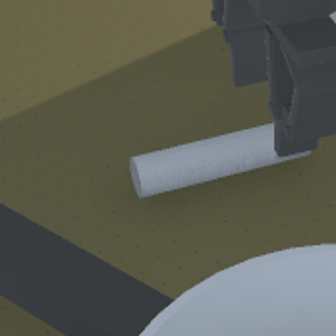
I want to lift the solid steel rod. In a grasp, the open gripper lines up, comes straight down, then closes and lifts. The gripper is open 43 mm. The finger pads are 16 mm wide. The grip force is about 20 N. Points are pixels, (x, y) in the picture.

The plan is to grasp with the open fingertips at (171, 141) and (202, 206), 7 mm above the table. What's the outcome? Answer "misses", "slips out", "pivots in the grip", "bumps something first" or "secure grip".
secure grip
